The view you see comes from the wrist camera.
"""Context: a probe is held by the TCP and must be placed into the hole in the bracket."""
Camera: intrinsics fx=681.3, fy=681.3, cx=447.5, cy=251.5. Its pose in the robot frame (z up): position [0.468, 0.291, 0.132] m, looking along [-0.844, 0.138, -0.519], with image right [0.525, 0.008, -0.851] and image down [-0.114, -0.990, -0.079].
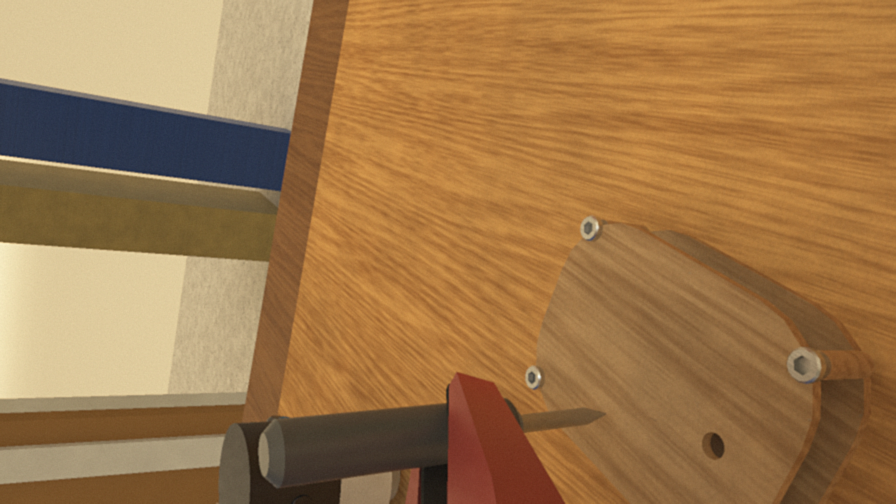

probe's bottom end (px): (605, 413)
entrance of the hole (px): (713, 445)
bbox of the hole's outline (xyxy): [701, 432, 724, 459]
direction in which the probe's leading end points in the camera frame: [0.88, 0.02, 0.48]
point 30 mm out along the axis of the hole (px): (596, 458)
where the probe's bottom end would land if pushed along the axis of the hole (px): (633, 412)
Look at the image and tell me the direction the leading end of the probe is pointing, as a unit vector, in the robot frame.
[0.06, 0.05, -1.00]
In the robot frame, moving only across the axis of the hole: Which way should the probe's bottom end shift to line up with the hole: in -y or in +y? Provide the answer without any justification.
-y
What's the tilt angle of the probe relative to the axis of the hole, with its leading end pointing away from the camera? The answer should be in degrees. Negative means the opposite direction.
-4
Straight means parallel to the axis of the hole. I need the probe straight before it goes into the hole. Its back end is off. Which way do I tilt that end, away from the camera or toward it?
Toward the camera.
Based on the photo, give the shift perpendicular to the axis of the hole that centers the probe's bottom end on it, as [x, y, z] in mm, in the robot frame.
[20.0, -4.6, 0.0]
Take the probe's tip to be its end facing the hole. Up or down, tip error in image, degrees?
Up 2°
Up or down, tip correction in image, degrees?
Down 2°
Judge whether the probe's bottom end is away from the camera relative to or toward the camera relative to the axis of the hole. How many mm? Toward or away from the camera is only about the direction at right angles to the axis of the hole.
away, 19.0 mm
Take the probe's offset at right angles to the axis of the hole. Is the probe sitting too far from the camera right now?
Yes
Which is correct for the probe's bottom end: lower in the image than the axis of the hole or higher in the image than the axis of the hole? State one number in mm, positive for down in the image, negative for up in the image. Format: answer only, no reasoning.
-7.8
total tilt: 4°
